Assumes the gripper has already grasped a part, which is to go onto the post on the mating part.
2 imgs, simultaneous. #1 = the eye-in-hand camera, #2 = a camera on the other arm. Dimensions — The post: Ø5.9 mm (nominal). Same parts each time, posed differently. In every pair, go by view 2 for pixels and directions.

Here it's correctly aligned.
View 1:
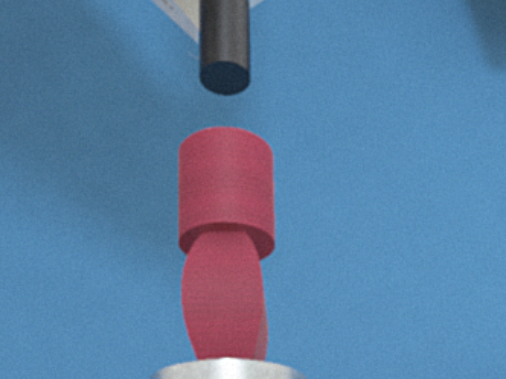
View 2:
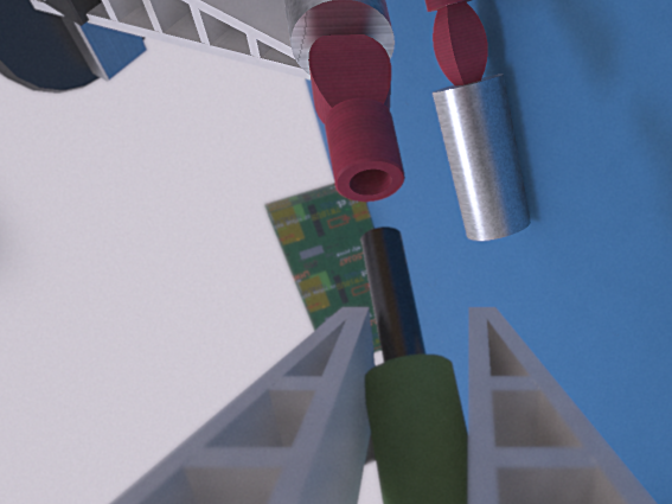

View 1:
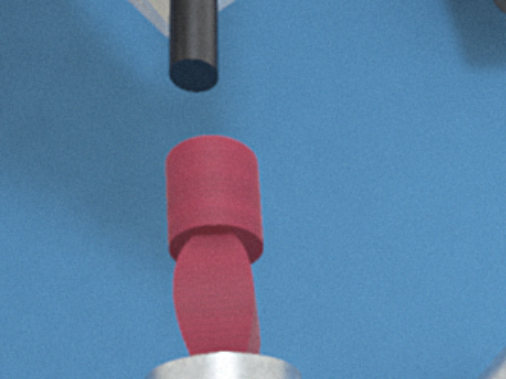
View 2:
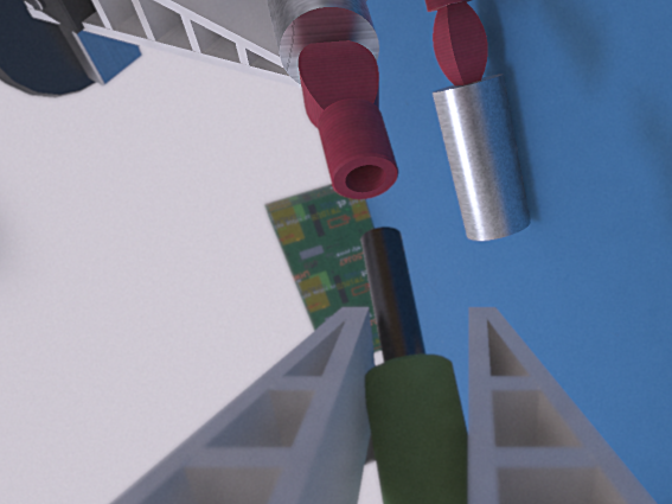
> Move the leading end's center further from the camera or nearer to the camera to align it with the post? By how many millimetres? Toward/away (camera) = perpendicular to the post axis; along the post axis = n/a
2.0 mm nearer

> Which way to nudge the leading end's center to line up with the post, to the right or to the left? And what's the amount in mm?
0.6 mm right

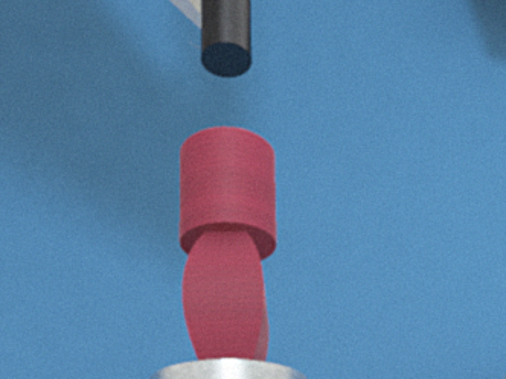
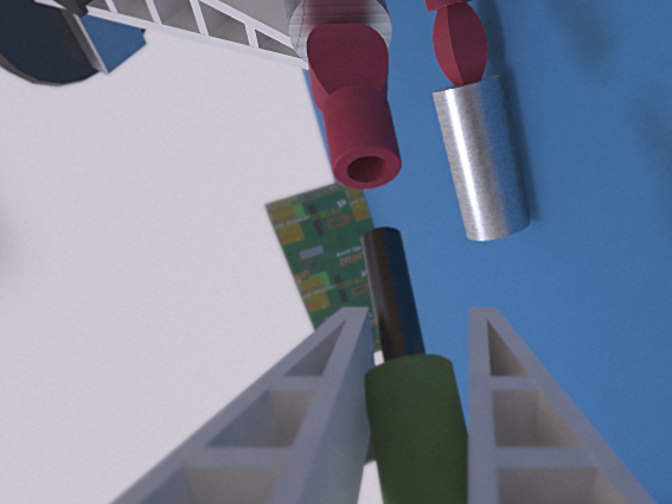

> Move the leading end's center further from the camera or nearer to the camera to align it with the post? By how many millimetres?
0.0 mm

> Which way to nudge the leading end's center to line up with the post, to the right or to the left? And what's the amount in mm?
0.0 mm

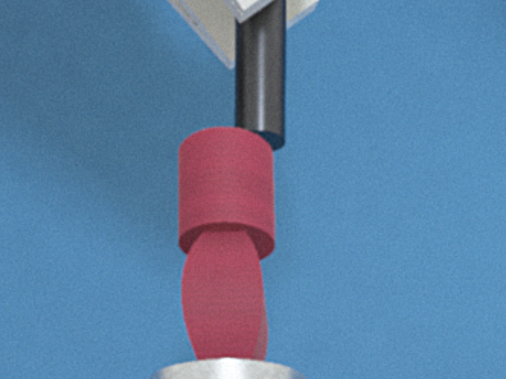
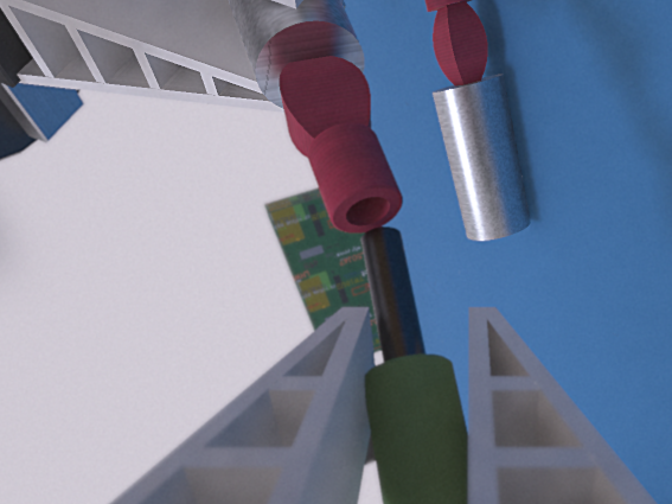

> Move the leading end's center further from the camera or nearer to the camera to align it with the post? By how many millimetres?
3.8 mm further

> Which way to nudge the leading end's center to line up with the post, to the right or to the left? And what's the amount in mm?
1.1 mm right
